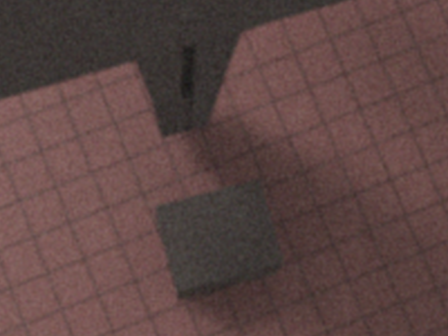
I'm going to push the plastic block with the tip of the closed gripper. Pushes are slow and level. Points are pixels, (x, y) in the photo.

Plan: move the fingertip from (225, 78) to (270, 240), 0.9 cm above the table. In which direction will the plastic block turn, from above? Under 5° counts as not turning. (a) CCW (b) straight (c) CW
c

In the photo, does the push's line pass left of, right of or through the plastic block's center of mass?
Right of it

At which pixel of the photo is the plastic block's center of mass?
(217, 241)

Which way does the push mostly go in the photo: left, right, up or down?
down
